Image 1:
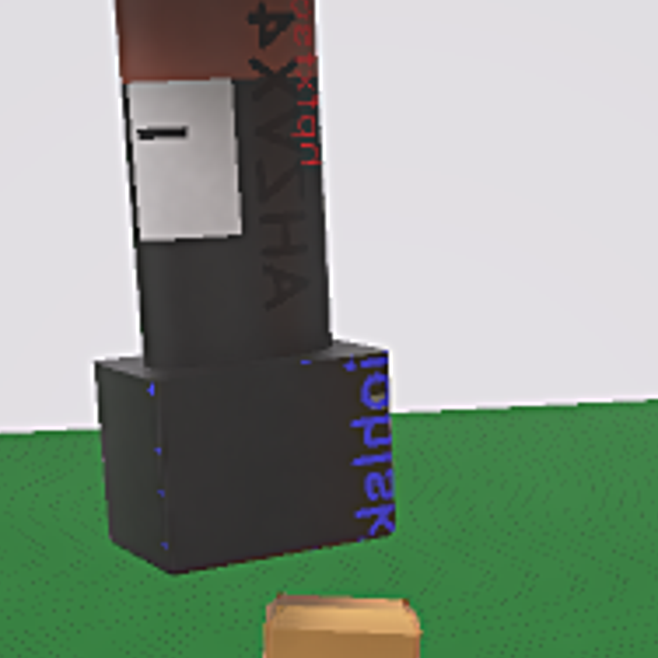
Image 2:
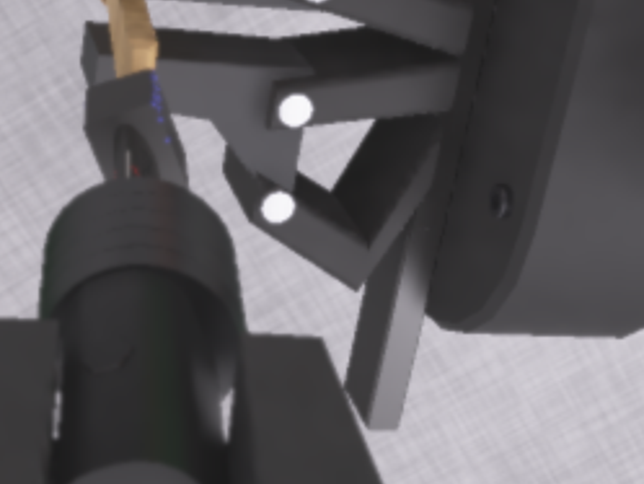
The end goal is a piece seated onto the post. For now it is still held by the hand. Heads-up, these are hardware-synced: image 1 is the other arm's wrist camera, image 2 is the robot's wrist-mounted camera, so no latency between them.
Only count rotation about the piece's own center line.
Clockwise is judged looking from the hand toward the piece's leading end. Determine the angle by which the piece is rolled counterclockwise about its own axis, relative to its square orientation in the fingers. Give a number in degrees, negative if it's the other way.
23

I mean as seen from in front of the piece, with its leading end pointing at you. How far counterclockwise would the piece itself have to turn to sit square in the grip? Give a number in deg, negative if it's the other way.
23
